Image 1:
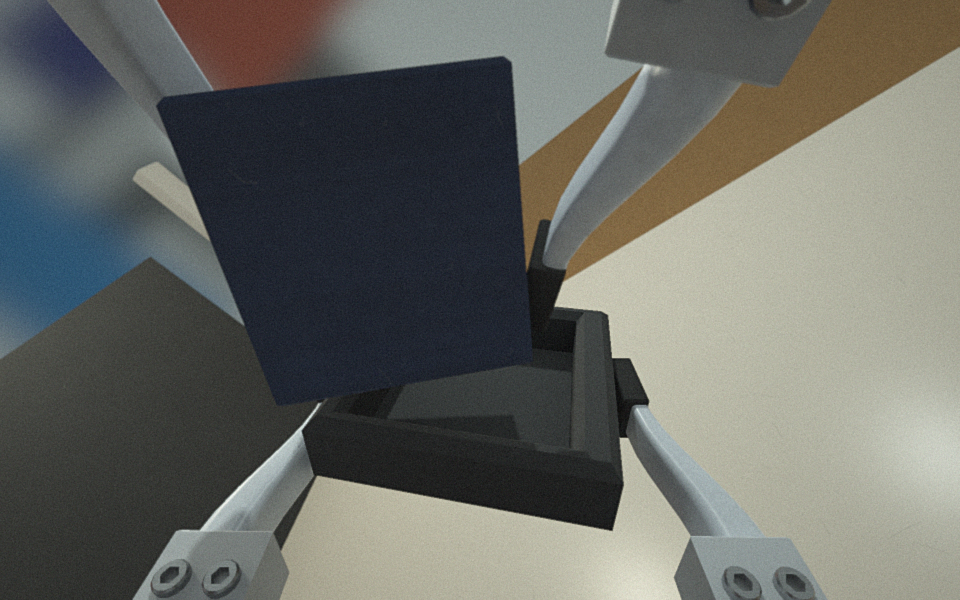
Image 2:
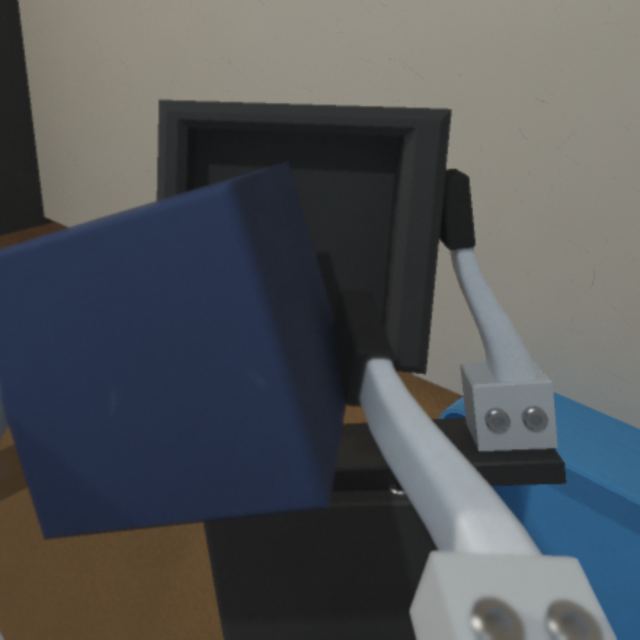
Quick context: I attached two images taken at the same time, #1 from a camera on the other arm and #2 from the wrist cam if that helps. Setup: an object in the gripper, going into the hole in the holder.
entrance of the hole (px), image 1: [478, 353]
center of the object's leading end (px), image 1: [409, 326]
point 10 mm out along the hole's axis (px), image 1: [478, 319]
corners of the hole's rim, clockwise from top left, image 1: [418, 298], [577, 315], [574, 441], [345, 406]
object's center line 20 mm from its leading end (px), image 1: [391, 239]
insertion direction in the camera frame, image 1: [0.00, 0.87, 0.49]
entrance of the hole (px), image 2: [286, 238]
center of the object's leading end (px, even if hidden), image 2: [218, 292]
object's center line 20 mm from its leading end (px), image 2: [189, 319]
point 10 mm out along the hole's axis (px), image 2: [284, 248]
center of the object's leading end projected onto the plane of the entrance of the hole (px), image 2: [226, 276]
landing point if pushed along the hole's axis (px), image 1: [414, 371]
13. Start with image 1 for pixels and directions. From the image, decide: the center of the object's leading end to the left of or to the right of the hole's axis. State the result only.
left
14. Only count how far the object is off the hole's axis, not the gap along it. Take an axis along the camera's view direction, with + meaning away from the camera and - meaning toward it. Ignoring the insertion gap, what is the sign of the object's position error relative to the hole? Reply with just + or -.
-
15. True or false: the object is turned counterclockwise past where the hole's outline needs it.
True
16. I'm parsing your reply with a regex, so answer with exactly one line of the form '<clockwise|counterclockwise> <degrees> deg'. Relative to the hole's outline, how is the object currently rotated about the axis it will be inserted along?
counterclockwise 20 deg
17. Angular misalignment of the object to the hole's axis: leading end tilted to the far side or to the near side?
near side
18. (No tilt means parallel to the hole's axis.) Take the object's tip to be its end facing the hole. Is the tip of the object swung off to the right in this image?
Yes.
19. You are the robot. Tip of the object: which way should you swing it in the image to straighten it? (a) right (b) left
b
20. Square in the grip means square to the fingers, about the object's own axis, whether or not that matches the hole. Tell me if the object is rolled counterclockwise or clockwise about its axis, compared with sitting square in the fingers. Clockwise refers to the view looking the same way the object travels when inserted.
counterclockwise
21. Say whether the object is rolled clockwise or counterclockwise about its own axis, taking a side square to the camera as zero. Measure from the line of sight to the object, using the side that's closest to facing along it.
clockwise
